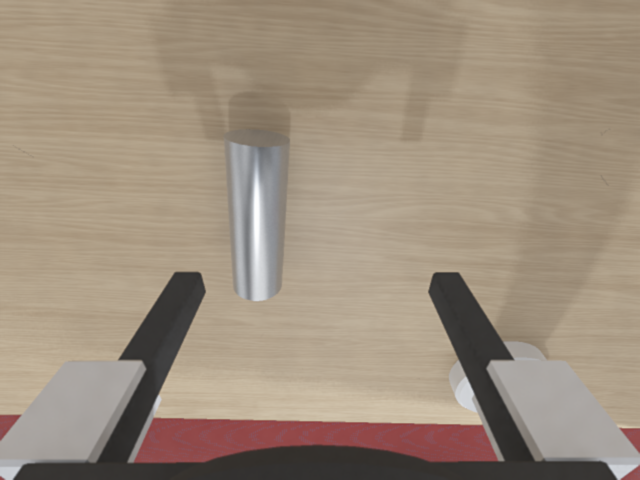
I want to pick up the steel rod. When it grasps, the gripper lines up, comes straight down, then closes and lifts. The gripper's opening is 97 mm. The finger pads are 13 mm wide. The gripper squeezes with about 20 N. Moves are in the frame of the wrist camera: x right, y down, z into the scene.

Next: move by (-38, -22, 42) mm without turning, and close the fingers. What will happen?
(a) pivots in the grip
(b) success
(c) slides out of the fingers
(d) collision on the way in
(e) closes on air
c
